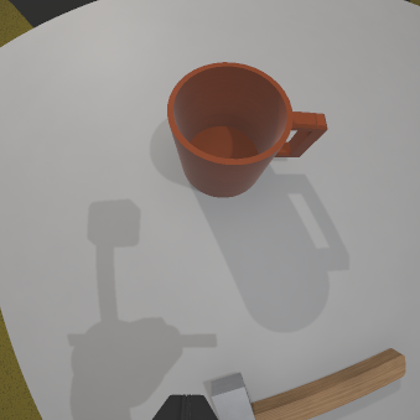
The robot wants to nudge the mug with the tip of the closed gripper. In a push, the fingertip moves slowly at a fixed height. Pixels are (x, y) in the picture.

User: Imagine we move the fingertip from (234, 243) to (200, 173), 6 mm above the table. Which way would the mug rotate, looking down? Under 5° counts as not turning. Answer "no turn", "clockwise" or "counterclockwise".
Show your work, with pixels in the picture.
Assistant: In the picture, it goes mostly up.
The center of mass is at (233, 141). Projected to the push's height, it's at (230, 157).
The push's line passes left of the center of mass.
Pushing up, left of the center of mass, turns it clockwise.
Answer: clockwise
